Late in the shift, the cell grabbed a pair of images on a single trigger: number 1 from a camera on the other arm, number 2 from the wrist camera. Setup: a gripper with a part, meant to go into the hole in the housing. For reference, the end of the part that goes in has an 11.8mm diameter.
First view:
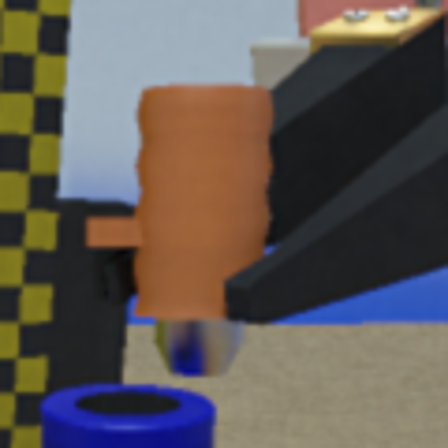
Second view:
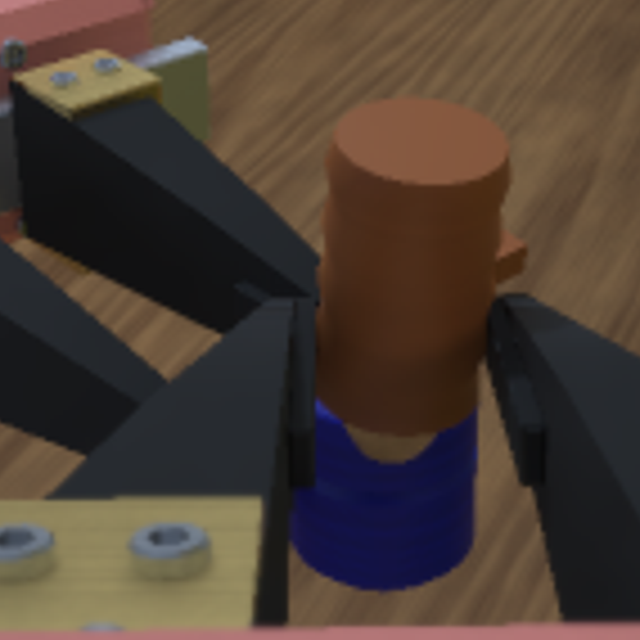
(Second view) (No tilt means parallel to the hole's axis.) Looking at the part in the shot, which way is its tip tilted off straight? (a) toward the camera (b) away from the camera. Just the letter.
b
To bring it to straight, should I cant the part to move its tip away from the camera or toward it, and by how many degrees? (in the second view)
Tip toward the camera, 5°
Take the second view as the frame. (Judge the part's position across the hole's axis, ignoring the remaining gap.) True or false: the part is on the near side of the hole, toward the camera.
True
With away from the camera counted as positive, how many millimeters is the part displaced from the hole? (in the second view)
-14.9 mm
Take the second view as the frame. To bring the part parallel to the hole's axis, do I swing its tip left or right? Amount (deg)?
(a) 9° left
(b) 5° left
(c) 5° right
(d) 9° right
c
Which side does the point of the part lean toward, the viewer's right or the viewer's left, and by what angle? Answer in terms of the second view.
The viewer's left, 5°
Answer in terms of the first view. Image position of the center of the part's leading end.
(197, 373)
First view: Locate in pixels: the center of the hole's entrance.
(128, 403)
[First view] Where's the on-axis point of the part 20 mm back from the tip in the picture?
(201, 219)
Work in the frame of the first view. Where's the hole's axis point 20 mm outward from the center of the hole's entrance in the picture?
(130, 241)
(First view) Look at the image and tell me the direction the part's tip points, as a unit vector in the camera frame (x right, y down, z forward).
[-0.01, 0.98, 0.21]
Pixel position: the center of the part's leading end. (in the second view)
(389, 438)
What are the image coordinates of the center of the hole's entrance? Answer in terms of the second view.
(382, 372)
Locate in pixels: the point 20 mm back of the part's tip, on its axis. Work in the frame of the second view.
(406, 281)
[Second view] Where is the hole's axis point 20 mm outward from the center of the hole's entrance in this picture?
(382, 214)
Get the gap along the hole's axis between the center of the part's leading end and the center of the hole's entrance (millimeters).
1.2 mm
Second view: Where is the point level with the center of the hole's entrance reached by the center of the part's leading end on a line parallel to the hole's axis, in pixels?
(389, 448)
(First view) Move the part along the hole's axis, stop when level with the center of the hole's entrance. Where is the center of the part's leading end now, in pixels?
(197, 382)
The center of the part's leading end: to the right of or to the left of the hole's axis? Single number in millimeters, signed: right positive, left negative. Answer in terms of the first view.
+8.9
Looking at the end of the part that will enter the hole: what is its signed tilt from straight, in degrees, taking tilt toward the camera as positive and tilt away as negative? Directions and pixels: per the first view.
7°
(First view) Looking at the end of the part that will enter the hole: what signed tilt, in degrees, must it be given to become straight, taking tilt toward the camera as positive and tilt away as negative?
-7°
